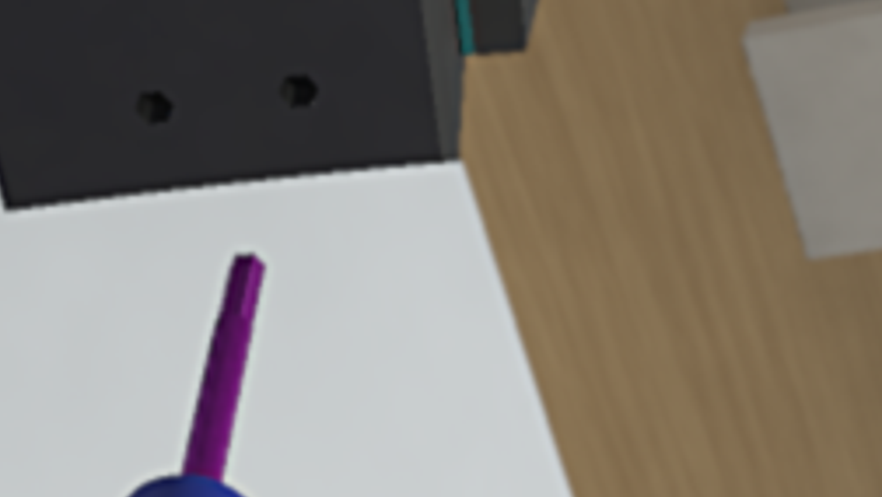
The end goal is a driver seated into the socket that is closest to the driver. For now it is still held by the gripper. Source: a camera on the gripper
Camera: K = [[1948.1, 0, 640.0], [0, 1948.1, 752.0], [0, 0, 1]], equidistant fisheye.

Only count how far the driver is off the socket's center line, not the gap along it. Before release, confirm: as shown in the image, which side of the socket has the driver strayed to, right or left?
Left

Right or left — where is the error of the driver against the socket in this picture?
Left

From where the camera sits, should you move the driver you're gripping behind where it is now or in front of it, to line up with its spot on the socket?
In front

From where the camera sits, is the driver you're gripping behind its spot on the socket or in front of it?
Behind
